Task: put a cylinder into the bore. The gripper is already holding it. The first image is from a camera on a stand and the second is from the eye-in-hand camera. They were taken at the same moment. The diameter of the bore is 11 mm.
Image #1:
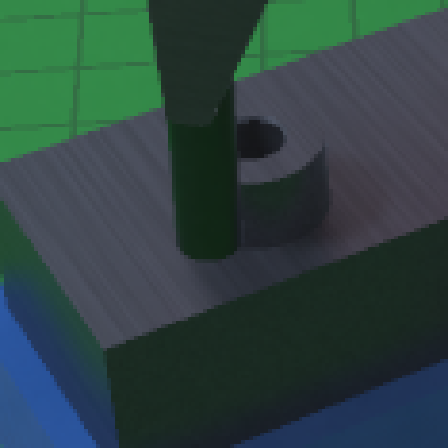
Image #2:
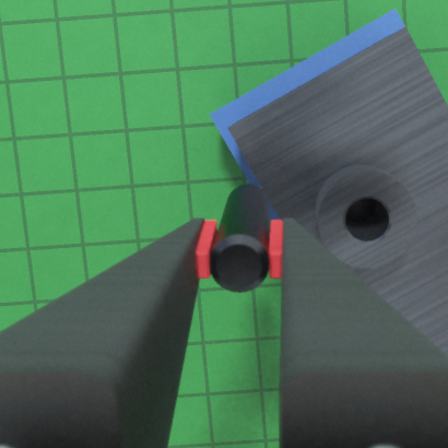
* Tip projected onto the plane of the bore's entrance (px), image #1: (210, 253)
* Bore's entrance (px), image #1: (251, 137)
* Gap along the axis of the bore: 1.4 mm
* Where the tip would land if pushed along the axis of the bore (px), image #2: (248, 203)
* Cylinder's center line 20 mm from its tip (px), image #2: (245, 224)
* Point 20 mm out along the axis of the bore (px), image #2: (379, 239)
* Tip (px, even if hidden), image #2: (248, 204)
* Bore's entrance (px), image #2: (367, 220)

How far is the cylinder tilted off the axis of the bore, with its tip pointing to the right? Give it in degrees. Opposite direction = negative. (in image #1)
-2.5

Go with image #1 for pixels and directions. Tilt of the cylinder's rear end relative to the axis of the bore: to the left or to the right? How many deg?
2.5° right
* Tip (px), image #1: (210, 246)
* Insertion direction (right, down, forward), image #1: [0.04, 0.80, 0.60]

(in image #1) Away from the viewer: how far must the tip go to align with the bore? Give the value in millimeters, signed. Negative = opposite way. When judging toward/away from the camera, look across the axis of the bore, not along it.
28.7

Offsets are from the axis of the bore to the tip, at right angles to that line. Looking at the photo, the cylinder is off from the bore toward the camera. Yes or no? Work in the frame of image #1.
Yes
